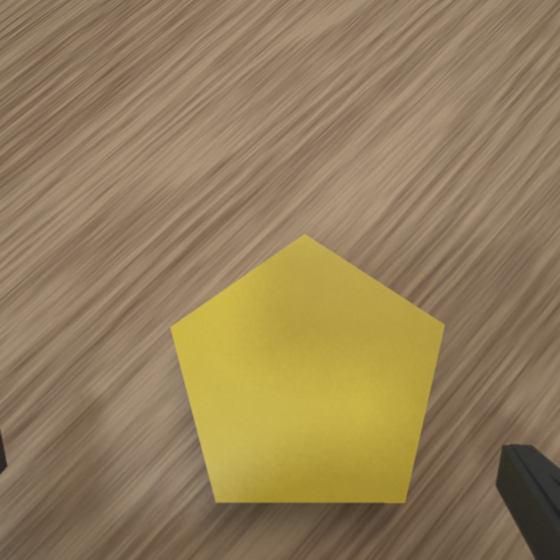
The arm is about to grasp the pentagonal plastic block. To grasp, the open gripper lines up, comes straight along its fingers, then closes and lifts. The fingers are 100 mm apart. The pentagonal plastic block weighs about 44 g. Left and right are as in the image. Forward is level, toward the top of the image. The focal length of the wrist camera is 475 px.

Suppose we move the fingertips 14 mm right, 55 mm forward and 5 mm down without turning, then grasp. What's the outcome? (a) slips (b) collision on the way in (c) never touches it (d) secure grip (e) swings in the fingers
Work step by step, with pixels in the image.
Open fingertips: [110, 212] and [515, 219]
Their height above the table: 29 mm
Way in: clear.
Between the pads: nothing. They close 21 mm to the side of it.
Answer: c
